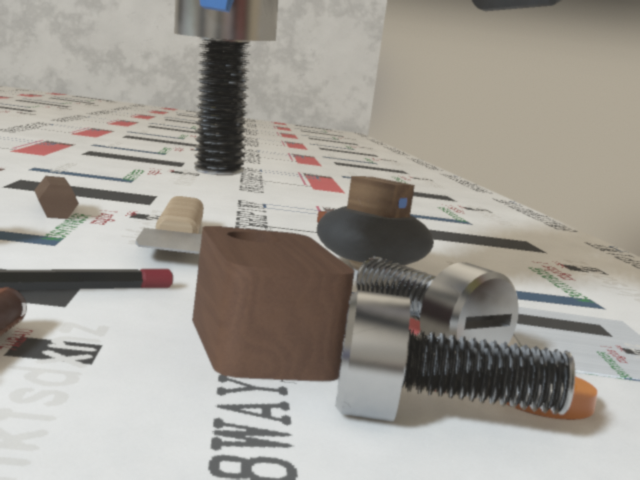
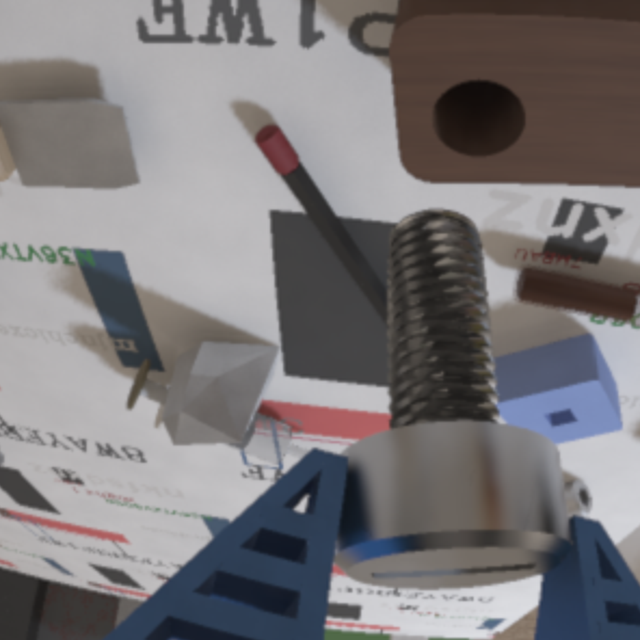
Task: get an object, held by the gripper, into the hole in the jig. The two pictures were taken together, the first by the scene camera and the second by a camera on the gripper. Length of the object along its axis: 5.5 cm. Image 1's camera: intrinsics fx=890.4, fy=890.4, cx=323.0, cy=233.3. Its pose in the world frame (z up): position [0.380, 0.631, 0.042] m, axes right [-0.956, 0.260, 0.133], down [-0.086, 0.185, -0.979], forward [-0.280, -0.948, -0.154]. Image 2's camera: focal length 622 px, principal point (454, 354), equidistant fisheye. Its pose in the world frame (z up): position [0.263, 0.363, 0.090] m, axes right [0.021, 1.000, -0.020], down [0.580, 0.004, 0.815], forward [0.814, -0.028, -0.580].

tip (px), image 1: (219, 170)
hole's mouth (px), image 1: (253, 236)
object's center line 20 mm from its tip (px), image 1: (222, 106)
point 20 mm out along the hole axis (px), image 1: (261, 173)
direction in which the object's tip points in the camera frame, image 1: [-0.08, 0.97, 0.25]
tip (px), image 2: (434, 238)
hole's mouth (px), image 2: (478, 119)
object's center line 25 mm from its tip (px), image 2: (441, 366)
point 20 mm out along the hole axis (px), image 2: (479, 189)
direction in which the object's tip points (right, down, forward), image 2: [-0.06, -0.86, 0.51]
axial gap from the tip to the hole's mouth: 18 mm
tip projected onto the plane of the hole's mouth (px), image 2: (438, 171)
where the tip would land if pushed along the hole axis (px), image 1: (212, 229)
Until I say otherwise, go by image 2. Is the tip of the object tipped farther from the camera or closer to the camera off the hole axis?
closer
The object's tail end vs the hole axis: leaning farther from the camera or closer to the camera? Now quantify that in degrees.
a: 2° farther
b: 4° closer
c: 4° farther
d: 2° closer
c
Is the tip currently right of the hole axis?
no
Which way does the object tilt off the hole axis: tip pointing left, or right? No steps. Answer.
left
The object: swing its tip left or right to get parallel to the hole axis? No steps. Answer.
right
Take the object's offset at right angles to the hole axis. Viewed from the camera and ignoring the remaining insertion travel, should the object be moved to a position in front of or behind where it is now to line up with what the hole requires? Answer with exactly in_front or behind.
in_front
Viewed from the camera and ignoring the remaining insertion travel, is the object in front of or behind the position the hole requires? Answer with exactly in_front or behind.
behind
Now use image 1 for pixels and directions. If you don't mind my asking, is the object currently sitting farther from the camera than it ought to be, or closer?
farther
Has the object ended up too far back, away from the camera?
Yes
